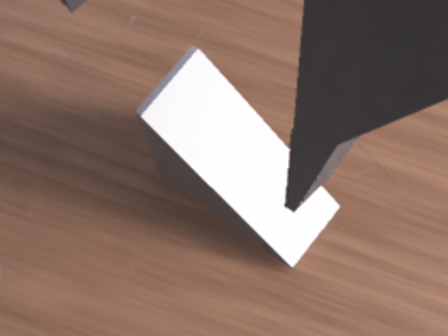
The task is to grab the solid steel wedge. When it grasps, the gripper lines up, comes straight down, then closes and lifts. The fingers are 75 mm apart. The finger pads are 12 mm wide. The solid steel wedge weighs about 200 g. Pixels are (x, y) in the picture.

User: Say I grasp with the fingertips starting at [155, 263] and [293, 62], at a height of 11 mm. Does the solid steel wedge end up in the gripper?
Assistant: Yes.
